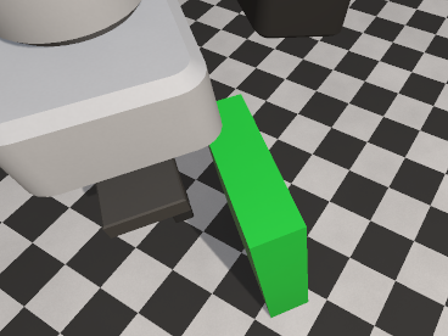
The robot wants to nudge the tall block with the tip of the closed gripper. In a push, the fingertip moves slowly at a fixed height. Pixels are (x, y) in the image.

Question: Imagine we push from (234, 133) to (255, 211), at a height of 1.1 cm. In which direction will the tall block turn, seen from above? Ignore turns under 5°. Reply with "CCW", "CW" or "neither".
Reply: neither
